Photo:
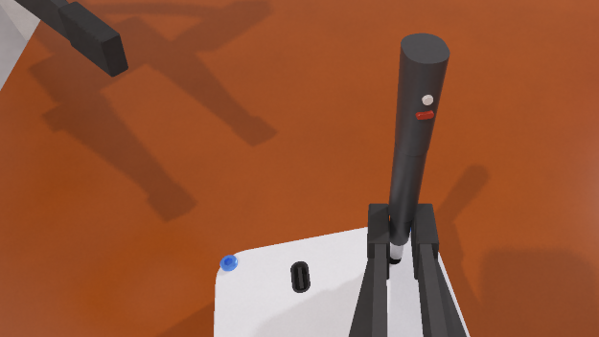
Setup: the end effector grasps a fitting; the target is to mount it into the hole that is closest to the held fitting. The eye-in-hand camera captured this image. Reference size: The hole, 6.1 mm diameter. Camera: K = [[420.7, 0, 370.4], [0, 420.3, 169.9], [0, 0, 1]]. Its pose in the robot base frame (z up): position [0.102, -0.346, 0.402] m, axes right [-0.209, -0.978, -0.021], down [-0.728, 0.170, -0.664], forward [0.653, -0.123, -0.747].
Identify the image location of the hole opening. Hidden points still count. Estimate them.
[393, 257]

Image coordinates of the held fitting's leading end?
[396, 254]

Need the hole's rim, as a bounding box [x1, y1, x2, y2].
[386, 251, 401, 264]

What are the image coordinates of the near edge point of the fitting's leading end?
[395, 259]

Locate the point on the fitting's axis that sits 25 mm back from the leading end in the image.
[401, 218]

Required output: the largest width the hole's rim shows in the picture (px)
15

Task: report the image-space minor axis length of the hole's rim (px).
13

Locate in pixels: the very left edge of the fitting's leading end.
[389, 253]

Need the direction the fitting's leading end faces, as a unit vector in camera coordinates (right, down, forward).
[-0.03, 0.66, 0.75]

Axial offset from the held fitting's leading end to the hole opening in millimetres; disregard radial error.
0.9 mm

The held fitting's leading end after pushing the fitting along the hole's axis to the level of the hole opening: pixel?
[395, 255]

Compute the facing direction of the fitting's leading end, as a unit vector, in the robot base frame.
[0.01, 0.05, -1.00]

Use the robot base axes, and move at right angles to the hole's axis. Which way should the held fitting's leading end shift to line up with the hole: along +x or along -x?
-x

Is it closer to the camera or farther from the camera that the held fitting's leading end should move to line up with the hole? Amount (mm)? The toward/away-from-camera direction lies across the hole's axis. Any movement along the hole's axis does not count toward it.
1.3 mm closer

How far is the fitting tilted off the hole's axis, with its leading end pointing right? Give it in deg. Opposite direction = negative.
-3

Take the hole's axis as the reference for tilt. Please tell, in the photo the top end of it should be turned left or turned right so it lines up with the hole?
left

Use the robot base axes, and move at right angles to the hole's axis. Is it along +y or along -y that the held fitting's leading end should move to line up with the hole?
+y

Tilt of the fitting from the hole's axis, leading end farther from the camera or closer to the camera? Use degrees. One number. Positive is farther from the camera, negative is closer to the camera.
0

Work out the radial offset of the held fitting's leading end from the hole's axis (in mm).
1.5
